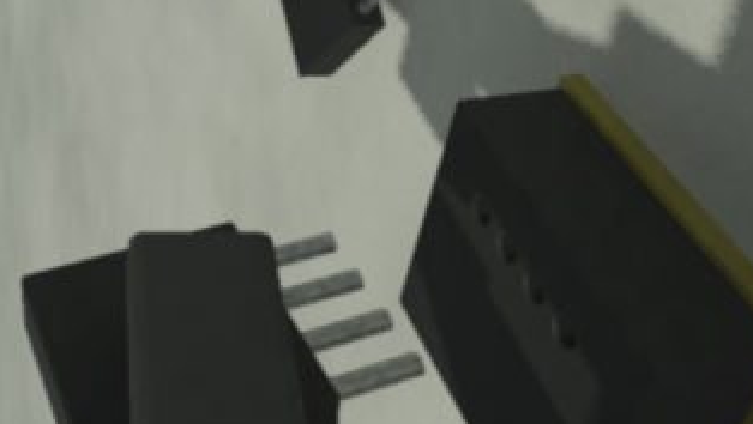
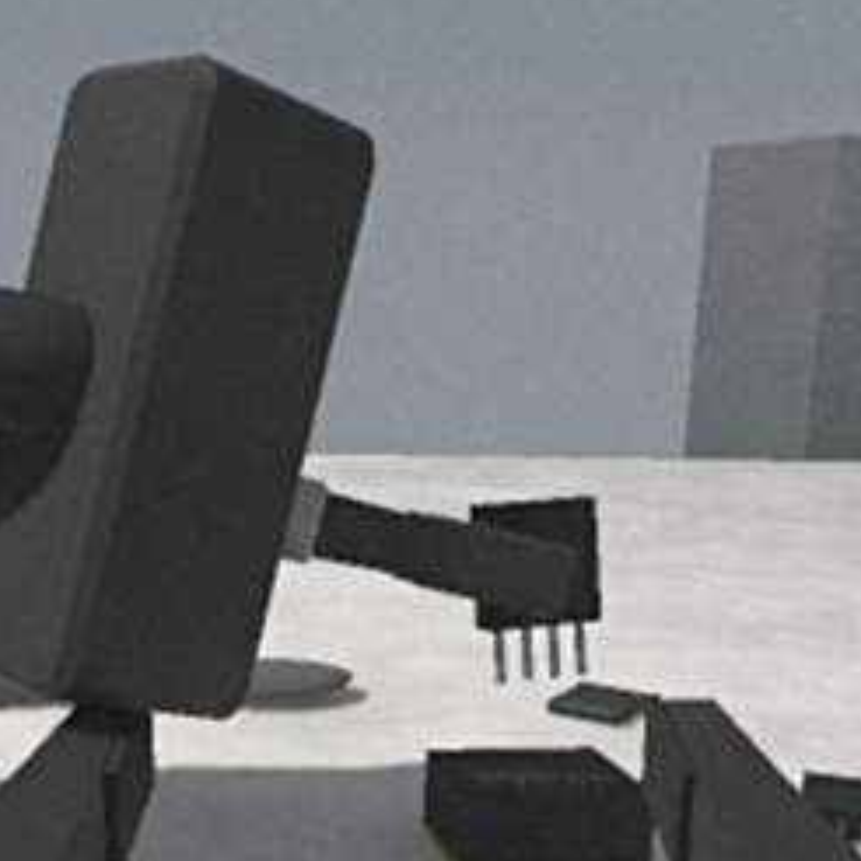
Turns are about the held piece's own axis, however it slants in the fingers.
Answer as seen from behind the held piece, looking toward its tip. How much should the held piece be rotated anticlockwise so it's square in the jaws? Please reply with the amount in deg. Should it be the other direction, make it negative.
-7
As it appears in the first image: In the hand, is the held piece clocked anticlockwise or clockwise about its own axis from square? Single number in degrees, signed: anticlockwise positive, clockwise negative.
7
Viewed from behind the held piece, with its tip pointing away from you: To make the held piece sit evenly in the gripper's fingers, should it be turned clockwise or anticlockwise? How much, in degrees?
clockwise, 7°
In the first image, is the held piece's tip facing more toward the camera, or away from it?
away
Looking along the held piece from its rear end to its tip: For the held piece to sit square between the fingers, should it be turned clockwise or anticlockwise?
clockwise
